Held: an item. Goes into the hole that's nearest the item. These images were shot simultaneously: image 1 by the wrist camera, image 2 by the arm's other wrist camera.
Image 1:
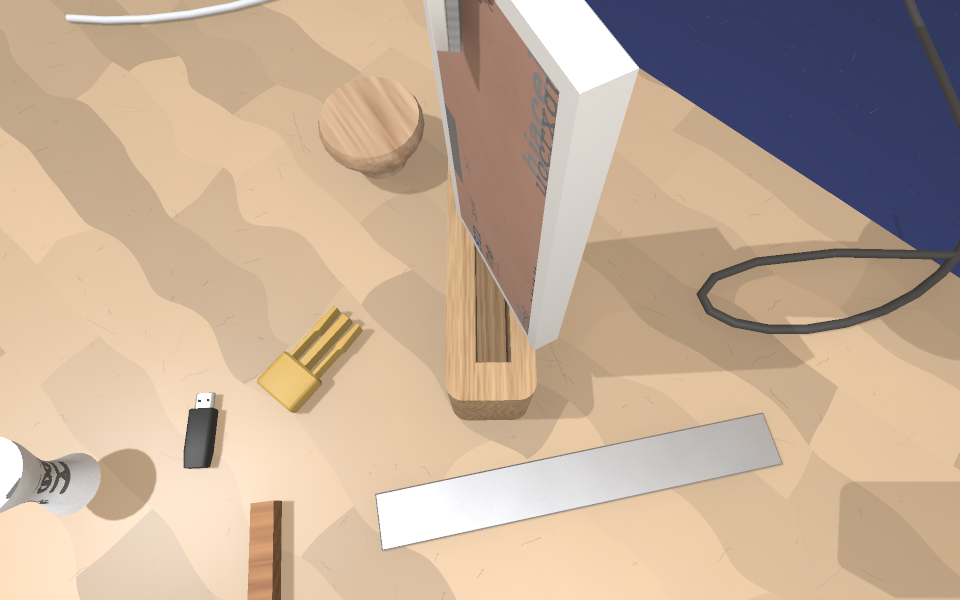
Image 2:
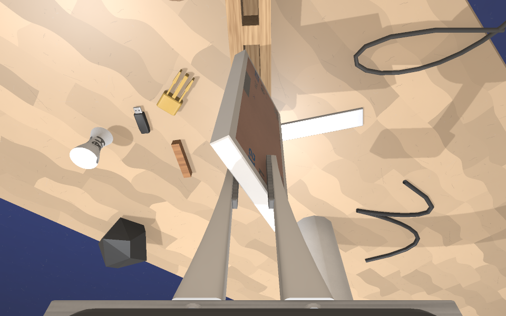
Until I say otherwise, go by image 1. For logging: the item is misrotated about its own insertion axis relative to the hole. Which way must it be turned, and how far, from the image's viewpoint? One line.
clockwise 26 degrees

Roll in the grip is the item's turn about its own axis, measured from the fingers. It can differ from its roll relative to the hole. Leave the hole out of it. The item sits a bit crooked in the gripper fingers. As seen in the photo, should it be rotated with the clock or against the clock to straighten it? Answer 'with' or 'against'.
with

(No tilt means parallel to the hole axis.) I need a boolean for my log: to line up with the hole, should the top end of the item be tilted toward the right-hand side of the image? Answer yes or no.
yes

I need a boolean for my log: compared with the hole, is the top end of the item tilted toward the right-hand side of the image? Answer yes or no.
no

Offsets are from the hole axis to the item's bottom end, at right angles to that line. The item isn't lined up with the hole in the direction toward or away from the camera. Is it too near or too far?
Too far

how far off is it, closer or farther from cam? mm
farther, 0.7 mm

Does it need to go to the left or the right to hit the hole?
left

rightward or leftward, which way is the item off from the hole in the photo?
rightward

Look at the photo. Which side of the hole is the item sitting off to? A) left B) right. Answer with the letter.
B
